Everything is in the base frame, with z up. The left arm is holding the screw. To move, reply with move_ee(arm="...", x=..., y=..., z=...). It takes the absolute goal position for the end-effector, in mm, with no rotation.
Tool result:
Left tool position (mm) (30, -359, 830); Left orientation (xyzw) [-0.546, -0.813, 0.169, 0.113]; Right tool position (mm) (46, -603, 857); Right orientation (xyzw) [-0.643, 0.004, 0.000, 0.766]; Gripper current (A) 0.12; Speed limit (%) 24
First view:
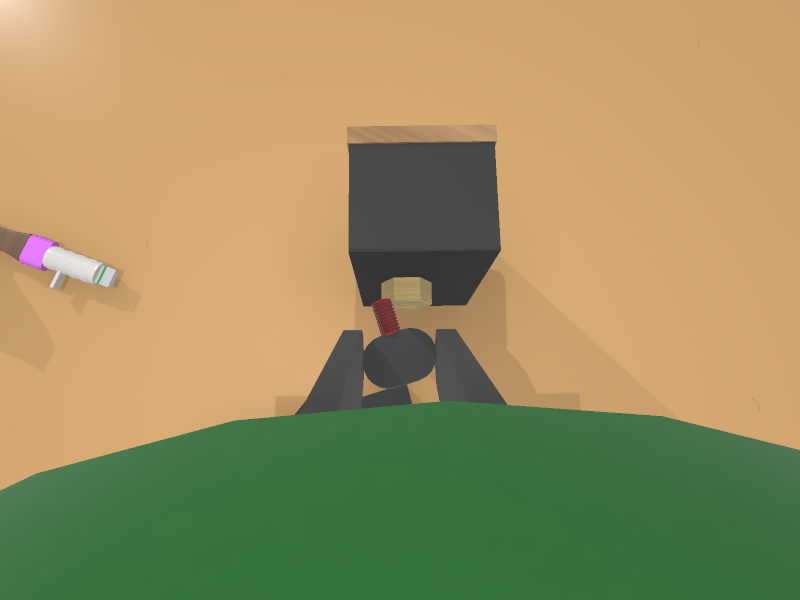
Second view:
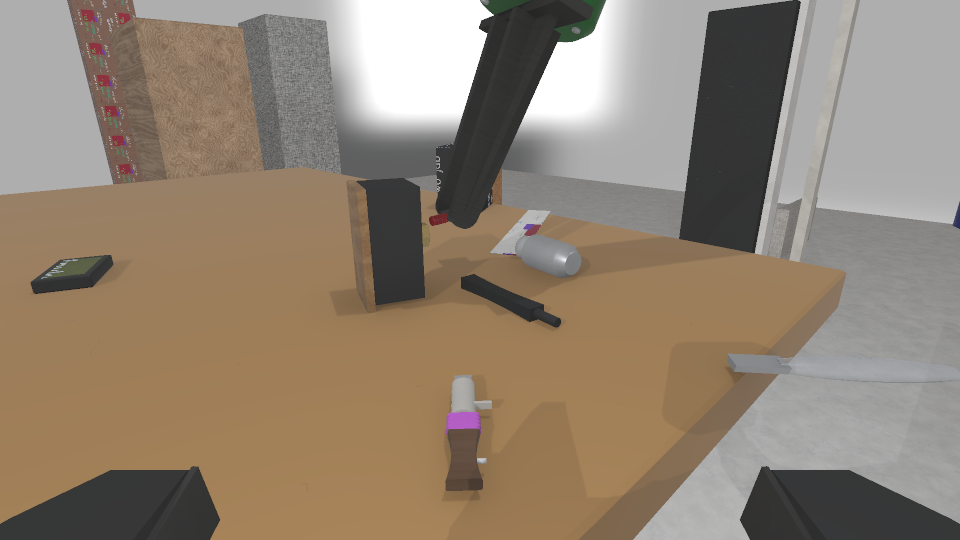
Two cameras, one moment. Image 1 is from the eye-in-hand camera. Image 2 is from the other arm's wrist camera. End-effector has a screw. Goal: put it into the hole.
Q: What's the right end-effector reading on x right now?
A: 46
